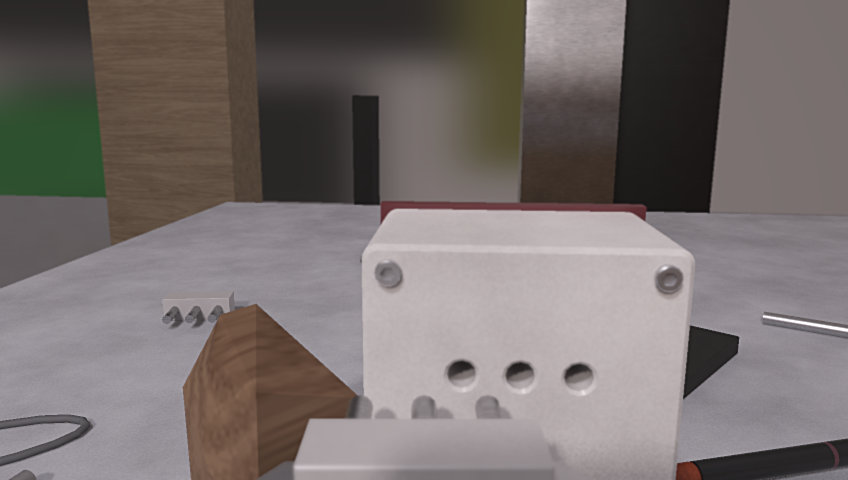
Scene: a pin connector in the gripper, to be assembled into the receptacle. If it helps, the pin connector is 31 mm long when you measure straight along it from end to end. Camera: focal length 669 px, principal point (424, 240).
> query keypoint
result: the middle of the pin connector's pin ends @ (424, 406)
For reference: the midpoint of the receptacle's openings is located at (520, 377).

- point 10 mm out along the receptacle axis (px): (524, 398)
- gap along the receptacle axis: 12 mm
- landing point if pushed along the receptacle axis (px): (427, 379)
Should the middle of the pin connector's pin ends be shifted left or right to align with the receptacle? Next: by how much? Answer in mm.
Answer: 19 mm right
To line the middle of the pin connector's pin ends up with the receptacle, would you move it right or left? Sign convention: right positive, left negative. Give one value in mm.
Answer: 19
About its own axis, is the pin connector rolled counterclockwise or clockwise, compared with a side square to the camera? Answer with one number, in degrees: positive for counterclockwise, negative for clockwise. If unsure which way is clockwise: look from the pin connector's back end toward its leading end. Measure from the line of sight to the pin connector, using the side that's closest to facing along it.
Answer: 0
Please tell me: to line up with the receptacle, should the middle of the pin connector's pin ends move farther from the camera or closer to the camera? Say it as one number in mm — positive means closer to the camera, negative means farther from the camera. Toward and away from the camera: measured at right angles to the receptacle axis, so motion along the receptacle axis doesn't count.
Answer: 0
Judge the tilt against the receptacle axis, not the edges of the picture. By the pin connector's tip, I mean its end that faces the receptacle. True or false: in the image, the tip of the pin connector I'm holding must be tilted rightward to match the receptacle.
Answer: True
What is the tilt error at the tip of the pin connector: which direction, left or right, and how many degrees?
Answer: Left, 3°
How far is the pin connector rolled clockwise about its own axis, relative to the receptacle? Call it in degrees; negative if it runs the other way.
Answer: 0
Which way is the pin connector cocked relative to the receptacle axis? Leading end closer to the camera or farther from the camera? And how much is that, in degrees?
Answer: 1° closer
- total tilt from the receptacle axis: 3°
